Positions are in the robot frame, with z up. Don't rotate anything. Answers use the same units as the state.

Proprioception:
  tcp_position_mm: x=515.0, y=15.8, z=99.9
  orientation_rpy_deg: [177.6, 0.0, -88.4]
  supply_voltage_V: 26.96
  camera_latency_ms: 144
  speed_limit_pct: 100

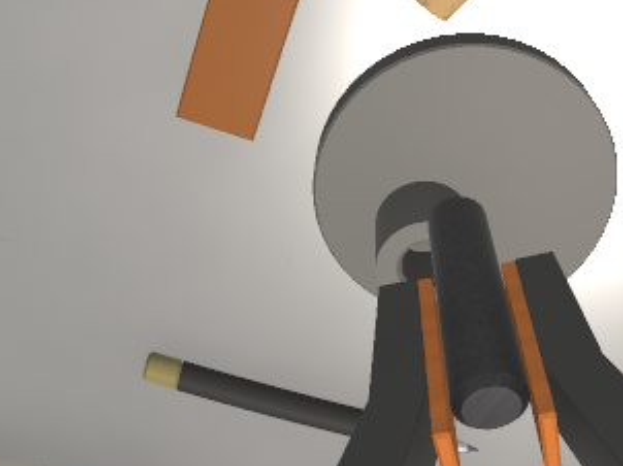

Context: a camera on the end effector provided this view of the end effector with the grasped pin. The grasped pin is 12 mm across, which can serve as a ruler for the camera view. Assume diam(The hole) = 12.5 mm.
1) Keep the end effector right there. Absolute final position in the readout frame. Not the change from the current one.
x=515.0, y=15.8, z=99.9
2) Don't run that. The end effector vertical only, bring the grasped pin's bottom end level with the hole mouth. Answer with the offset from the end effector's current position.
x=0.0, y=0.0, z=-14.5
